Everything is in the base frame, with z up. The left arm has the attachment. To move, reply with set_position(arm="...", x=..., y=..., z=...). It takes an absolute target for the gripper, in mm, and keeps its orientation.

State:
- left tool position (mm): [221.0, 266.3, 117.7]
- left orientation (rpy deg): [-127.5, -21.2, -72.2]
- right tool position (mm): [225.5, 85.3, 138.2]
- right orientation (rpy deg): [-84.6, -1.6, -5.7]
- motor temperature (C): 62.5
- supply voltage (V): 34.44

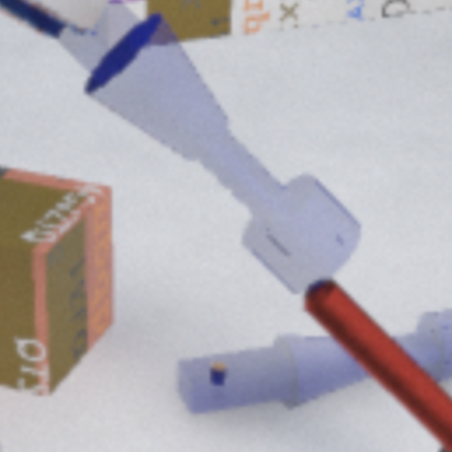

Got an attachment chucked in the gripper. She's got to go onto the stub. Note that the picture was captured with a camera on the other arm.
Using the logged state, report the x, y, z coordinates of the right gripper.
[225.5, 85.3, 138.2]
